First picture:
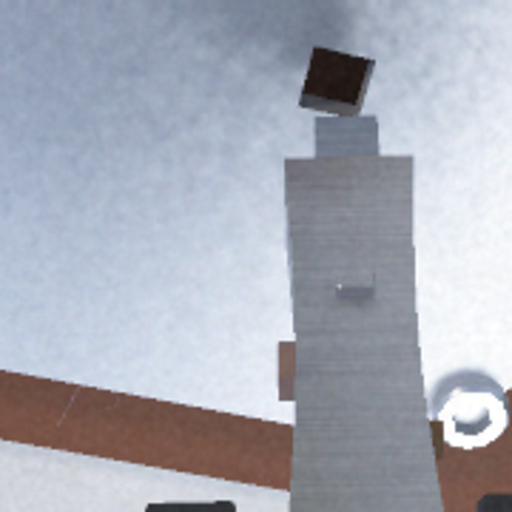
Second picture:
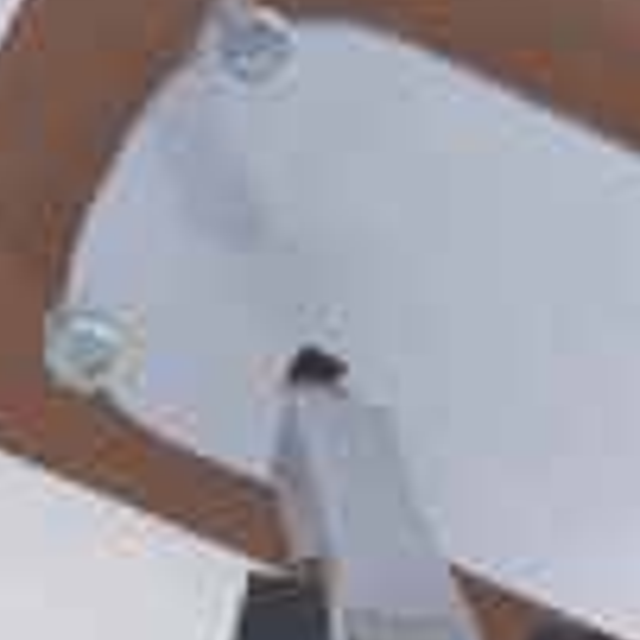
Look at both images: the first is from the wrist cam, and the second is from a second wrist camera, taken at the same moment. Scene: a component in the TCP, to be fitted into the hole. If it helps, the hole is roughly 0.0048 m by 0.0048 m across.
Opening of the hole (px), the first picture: (336, 83)
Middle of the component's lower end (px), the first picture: (345, 141)
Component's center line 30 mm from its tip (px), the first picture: (359, 436)
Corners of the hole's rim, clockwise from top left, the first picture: (314, 45), (376, 60), (358, 120), (297, 106)
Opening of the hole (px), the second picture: (314, 374)
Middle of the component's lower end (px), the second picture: (319, 406)
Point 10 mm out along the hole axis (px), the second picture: (321, 435)
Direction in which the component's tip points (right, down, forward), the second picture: [-0.02, -0.25, 0.97]
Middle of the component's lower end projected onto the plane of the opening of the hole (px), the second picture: (314, 364)
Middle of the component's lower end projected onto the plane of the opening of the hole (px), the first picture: (339, 97)
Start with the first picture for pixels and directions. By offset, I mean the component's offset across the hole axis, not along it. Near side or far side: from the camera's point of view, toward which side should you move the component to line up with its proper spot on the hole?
Near side
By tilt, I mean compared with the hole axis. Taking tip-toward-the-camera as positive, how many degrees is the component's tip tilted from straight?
8 degrees
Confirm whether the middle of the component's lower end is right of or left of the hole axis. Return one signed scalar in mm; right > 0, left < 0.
+0.1
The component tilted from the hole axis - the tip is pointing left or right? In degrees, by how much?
Right, 3 degrees
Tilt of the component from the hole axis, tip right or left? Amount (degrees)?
Right, 3 degrees
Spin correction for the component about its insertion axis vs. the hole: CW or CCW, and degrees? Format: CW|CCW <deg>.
CW 16
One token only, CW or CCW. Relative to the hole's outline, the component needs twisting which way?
CW
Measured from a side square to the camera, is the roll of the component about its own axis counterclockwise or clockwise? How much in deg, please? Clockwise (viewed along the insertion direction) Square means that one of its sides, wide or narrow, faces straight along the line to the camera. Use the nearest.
Clockwise, 3 degrees
